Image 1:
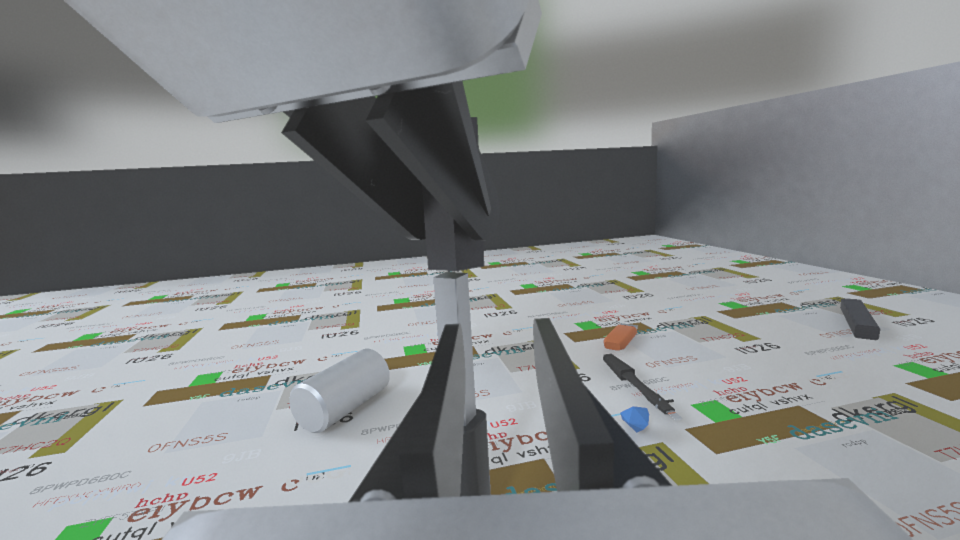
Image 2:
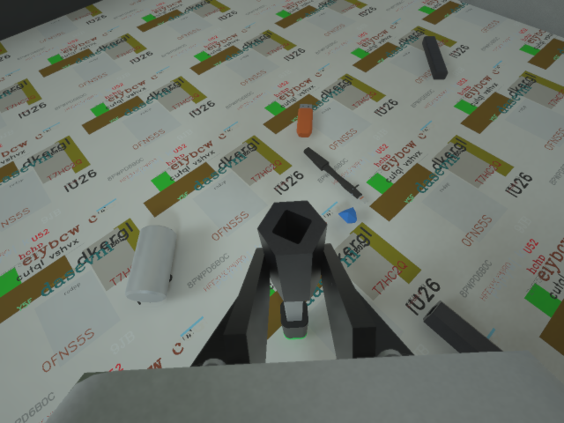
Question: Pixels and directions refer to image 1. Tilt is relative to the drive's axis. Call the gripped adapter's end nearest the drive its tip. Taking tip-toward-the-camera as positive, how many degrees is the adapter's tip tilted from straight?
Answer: 2 degrees
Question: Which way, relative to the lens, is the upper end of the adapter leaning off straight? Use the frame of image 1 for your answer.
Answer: Away from the lens
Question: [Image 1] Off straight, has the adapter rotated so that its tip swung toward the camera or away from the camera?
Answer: Toward the camera
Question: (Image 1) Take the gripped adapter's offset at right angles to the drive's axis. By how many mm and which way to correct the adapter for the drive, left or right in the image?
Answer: 2.2 mm left
